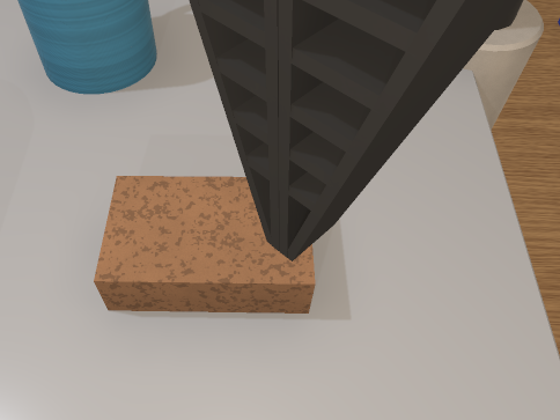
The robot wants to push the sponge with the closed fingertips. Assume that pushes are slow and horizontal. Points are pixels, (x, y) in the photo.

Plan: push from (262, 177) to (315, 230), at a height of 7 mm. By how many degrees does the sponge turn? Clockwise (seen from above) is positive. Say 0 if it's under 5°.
24
